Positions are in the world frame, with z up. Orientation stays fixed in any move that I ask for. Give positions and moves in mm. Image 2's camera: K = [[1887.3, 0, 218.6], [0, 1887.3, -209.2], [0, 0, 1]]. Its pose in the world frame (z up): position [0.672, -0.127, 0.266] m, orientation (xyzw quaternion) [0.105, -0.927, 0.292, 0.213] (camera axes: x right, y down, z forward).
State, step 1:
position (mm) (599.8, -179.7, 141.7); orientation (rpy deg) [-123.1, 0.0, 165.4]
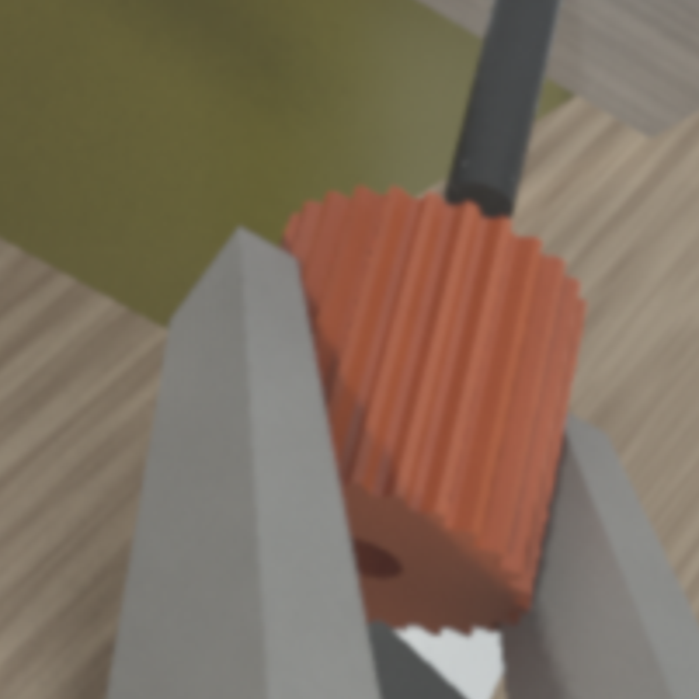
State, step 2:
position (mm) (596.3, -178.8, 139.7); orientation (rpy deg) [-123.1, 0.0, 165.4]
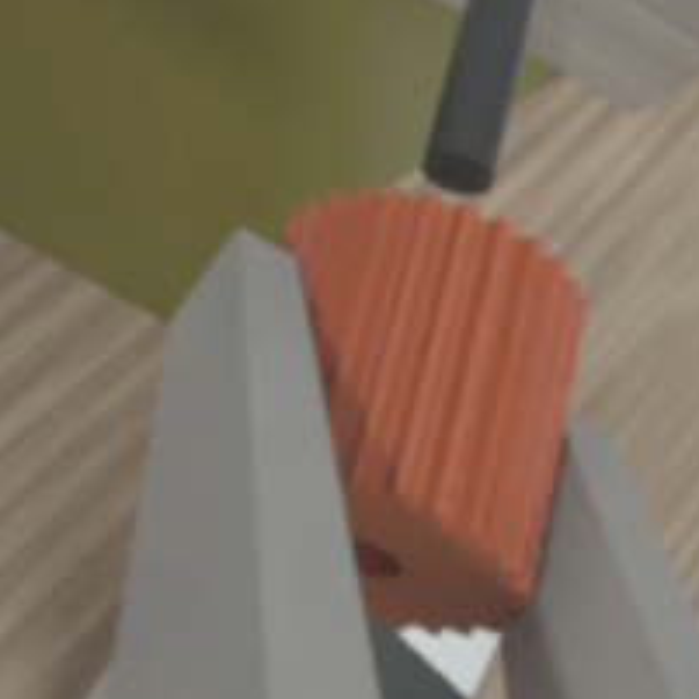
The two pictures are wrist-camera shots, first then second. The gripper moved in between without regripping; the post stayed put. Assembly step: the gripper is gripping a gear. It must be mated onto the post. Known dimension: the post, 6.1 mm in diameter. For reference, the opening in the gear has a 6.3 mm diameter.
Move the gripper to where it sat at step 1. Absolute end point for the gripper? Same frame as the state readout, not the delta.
(599.8, -179.7, 141.7)
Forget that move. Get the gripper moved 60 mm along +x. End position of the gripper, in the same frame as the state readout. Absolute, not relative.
(656.3, -178.8, 139.7)
